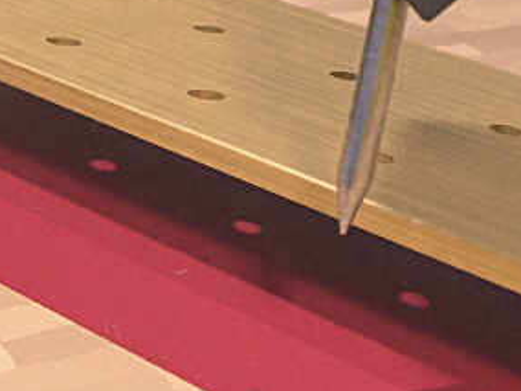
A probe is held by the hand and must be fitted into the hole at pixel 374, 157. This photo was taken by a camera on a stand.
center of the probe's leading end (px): (342, 234)
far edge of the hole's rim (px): (374, 151)
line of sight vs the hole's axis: 74°
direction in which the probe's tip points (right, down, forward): [-0.20, 0.98, -0.02]
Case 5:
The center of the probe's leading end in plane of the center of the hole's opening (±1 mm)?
yes
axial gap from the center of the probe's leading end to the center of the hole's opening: 0 mm
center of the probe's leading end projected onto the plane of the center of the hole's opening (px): (342, 235)
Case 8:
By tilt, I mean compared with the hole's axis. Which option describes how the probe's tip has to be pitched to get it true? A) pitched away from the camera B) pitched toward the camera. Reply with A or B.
A
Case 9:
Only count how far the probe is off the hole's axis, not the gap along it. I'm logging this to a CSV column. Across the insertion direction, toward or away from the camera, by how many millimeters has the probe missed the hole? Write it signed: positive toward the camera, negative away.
34
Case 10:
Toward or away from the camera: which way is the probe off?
Toward the camera
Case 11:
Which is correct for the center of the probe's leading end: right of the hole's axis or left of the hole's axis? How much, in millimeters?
left, 2 mm
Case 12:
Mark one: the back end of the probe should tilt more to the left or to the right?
left
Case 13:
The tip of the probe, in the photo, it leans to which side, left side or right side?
left
